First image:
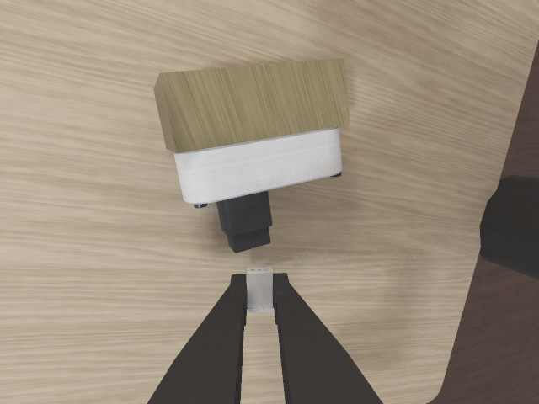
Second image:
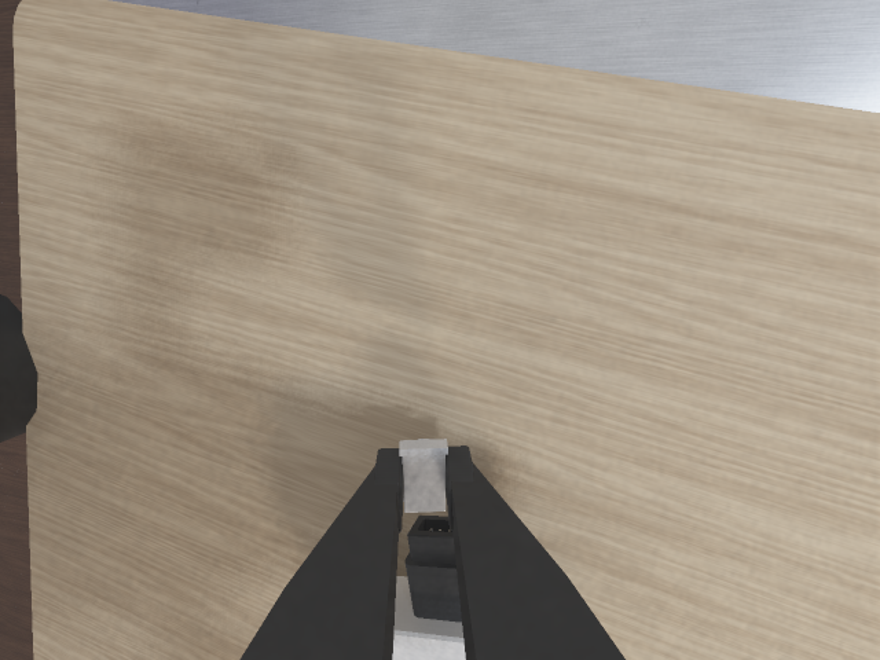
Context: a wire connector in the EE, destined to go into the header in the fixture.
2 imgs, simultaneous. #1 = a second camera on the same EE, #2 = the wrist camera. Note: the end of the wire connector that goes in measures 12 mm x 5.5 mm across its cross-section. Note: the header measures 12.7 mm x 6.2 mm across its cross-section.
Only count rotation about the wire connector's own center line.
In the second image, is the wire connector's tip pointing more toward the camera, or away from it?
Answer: Away
